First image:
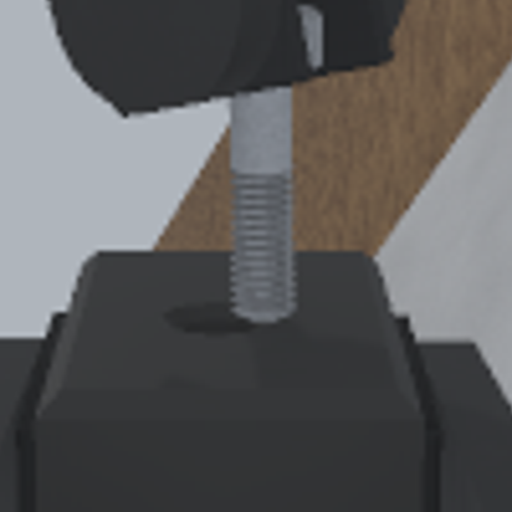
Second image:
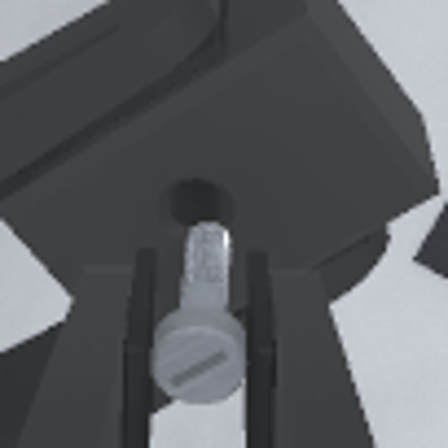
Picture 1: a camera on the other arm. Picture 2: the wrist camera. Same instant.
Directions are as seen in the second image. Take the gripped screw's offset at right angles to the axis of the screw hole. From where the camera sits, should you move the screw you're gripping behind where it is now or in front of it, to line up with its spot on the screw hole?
In front

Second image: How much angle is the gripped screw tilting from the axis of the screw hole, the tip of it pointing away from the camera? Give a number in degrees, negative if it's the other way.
+0.3

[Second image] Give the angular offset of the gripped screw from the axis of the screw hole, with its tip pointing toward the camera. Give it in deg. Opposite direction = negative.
-0.3
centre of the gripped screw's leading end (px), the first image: (264, 311)
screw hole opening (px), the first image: (216, 318)
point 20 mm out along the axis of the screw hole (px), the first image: (217, 3)
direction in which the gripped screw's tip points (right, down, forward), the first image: [0.01, 0.98, 0.21]
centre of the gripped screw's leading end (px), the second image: (209, 240)
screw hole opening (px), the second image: (195, 209)
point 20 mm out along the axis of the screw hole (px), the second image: (191, 342)
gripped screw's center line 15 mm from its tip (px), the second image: (201, 338)
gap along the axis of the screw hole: 0.6 mm
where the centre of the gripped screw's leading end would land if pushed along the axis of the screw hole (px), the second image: (209, 236)
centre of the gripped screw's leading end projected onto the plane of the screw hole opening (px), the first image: (264, 321)
